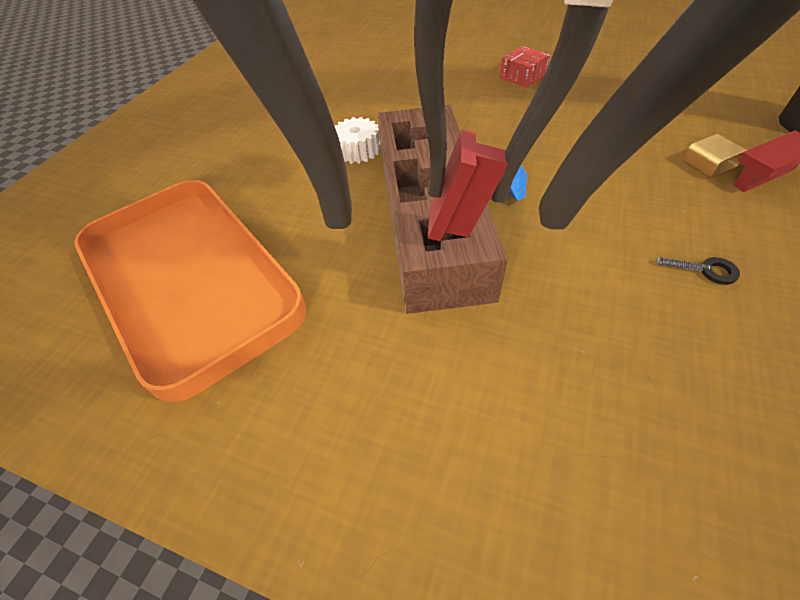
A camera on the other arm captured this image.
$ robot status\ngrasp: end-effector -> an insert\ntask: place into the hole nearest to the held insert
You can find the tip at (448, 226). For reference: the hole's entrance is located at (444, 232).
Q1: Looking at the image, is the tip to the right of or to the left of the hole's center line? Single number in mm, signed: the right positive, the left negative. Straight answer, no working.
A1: 2.5

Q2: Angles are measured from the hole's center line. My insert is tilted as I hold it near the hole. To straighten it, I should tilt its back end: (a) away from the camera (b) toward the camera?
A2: a

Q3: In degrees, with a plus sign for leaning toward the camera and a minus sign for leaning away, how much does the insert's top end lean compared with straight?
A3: +5°

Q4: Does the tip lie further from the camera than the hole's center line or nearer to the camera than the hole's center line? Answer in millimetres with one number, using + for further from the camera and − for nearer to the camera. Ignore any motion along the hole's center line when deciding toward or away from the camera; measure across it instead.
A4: -0.9

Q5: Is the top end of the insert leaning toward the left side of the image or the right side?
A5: Right side

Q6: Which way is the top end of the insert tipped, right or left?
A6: It's tipped right.

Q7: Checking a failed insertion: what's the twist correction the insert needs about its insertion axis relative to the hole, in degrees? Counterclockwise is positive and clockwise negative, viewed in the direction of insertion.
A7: 11°

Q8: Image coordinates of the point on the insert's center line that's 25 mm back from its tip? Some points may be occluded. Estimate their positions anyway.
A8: (461, 199)

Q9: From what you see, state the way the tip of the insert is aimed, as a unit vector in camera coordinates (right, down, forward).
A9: [-0.22, 0.50, 0.84]

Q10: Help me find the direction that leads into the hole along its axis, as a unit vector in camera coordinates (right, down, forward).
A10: [0.06, 0.60, 0.80]

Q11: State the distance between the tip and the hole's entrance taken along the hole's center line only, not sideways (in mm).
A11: 5.4 mm

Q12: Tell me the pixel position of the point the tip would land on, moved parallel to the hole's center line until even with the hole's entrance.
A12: (448, 233)
